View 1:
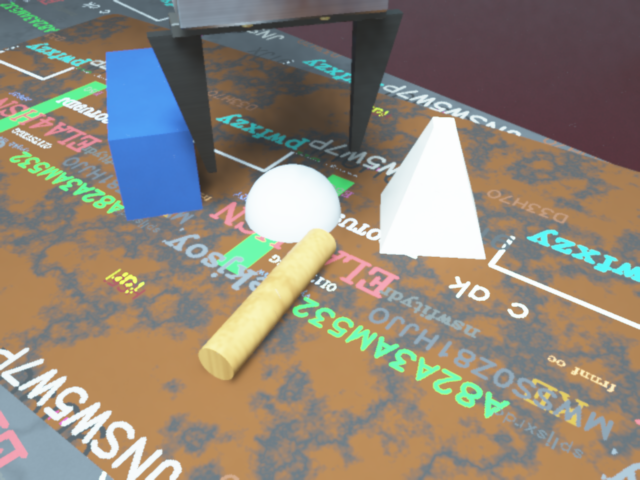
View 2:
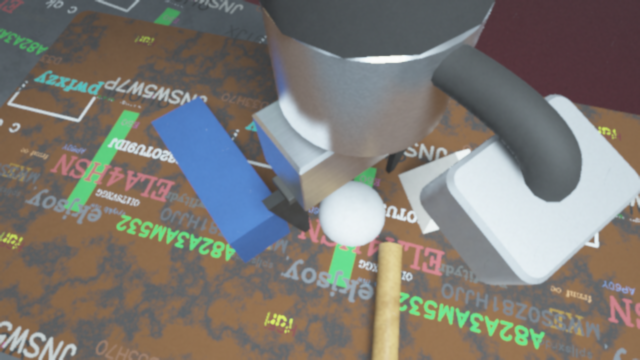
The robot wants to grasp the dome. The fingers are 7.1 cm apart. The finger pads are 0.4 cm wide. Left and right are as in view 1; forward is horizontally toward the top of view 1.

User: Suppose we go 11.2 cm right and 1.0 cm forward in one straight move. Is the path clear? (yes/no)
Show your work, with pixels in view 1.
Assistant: Path of the gripper's tip: (284, 160) to (495, 151)
Height above the table: 3.3 cm to 3.3 cm
After 9.9 cm, a finger hits the pyramid at (408, 163).
Answer: no
